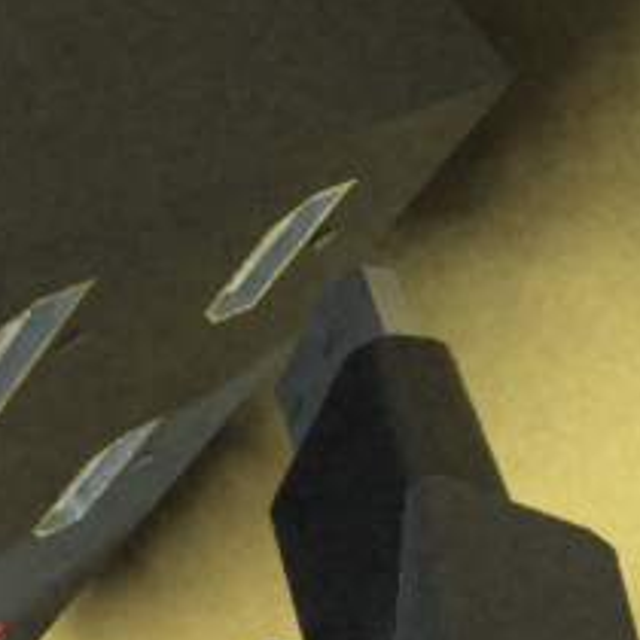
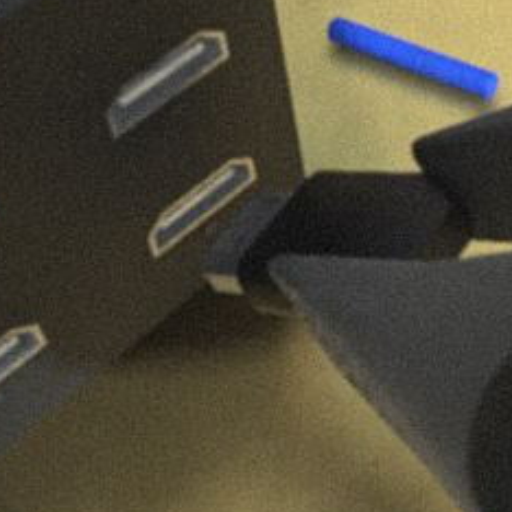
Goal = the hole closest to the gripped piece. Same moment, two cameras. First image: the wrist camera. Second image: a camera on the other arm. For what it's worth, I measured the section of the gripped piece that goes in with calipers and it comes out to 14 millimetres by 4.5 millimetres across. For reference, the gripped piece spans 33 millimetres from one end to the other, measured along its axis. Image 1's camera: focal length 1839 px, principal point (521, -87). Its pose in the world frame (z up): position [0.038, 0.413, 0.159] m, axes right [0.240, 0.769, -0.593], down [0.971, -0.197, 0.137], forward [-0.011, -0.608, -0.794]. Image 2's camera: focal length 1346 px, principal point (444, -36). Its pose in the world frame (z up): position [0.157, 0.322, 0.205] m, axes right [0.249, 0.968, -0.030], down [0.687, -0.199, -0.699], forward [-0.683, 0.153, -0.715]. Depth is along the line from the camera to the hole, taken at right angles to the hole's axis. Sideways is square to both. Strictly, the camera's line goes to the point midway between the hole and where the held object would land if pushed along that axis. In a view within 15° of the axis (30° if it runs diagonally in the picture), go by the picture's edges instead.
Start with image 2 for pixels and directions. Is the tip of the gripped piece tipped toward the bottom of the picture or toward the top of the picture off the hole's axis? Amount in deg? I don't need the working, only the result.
down, 22°
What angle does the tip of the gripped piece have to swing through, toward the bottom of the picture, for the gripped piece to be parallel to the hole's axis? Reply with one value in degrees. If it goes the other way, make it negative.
-22
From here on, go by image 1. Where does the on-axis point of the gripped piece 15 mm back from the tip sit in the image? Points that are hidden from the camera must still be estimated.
(381, 500)
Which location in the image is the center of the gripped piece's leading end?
(328, 338)
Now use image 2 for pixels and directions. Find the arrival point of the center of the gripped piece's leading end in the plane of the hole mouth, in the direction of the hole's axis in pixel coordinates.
(203, 199)
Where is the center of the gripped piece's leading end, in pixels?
(241, 234)
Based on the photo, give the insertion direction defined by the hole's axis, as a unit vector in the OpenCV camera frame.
[-0.72, -0.48, 0.50]
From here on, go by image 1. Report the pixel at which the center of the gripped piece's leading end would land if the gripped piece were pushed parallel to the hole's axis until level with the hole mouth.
(269, 256)
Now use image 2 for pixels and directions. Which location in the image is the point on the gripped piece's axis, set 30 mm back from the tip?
(421, 248)
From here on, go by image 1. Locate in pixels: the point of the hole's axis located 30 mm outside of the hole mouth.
(520, 608)
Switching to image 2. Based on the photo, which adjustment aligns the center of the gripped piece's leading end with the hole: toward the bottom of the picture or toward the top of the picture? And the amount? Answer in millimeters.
down, 0.3 mm
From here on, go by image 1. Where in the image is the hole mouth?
(270, 257)
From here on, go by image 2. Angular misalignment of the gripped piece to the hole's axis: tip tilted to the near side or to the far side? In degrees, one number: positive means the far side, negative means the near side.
+27
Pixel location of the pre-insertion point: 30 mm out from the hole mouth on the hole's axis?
(369, 354)
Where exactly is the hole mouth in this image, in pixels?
(202, 201)
